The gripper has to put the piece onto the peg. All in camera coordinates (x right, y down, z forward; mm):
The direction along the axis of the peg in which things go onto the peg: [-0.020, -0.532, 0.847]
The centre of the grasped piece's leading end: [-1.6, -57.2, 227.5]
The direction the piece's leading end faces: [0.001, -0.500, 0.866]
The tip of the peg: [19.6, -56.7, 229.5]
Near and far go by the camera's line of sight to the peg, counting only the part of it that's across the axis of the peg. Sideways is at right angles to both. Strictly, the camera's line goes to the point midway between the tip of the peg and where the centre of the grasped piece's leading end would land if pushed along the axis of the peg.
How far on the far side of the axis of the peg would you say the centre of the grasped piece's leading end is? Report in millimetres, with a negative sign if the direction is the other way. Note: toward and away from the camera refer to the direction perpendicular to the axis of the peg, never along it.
-5.3
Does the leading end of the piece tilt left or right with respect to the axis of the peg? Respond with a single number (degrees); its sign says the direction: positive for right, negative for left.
0.8
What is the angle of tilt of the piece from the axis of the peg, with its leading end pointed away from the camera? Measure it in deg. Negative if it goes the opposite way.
2.3
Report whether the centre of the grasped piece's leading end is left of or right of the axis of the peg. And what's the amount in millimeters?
20.6 mm left
